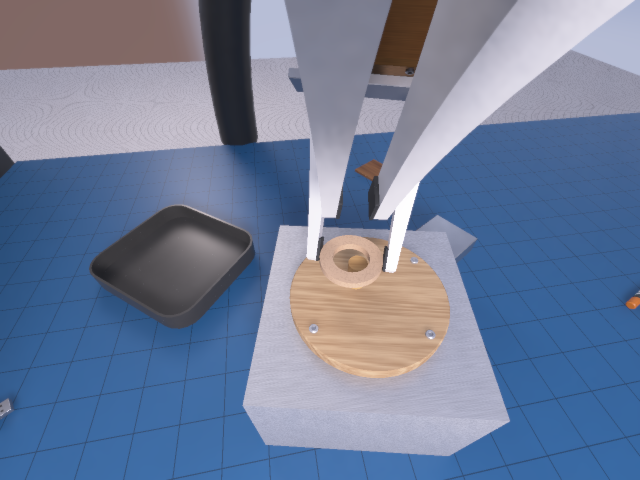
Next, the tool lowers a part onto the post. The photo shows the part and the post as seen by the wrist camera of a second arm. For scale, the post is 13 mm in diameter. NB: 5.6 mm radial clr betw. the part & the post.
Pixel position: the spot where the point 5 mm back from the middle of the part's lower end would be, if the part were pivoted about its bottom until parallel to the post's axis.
(351, 257)
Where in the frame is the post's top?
(358, 262)
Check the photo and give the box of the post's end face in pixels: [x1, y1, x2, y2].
[348, 255, 367, 270]
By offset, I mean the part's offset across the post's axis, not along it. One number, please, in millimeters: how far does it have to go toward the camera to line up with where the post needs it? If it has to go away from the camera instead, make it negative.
-2 mm
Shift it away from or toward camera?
Away
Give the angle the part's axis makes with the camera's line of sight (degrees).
40
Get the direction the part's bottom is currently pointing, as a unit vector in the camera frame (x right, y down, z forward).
[-0.01, 0.69, 0.72]
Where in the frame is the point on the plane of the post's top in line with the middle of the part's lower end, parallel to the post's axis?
(350, 264)
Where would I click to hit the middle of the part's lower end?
(350, 262)
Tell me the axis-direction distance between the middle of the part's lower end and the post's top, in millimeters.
2
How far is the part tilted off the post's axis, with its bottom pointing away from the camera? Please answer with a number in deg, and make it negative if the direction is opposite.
0
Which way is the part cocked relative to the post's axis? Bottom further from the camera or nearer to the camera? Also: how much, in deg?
0°
